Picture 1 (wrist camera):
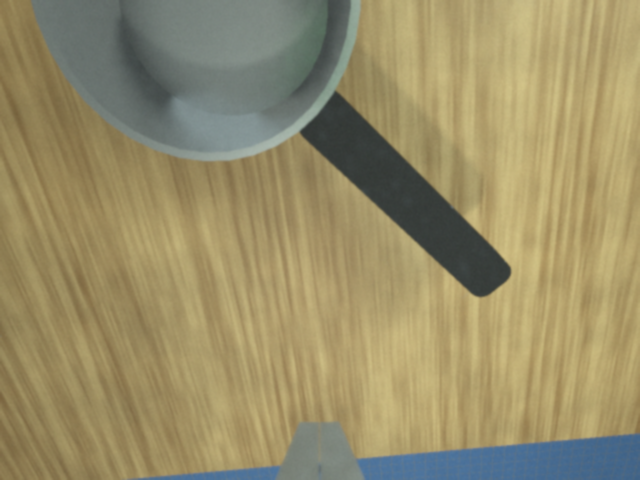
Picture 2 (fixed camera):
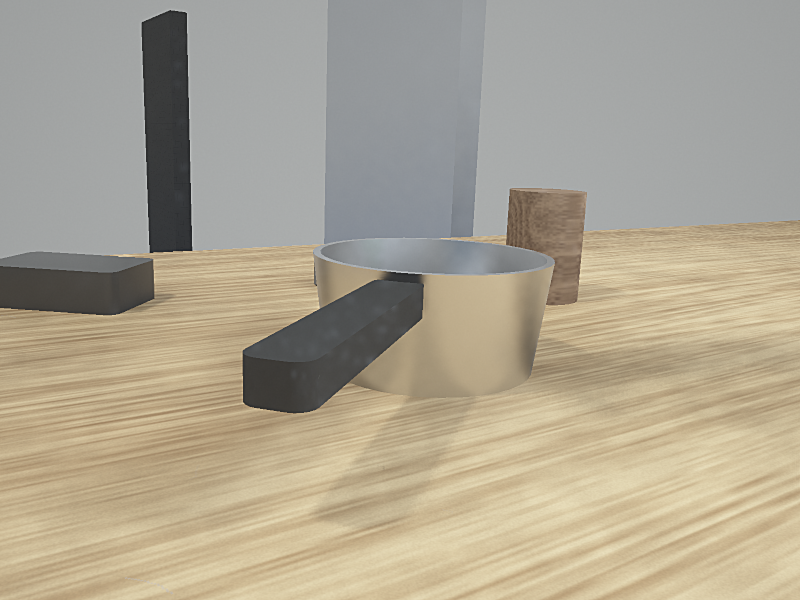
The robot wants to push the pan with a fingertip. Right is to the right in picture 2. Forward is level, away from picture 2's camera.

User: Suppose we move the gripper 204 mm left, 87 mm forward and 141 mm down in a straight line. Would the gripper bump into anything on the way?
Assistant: No.
